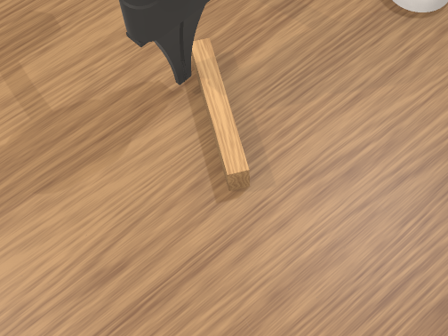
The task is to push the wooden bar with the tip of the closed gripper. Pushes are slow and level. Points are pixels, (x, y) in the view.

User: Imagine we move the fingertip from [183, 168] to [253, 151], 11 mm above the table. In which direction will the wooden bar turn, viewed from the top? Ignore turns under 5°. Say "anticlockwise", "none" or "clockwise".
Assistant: anticlockwise
